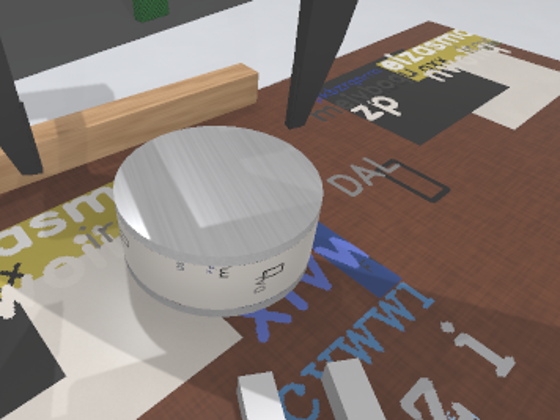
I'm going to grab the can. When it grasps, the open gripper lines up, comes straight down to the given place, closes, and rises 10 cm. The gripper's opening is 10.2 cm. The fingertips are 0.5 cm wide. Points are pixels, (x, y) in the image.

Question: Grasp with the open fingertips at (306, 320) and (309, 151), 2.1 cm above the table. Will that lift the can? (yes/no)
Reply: no
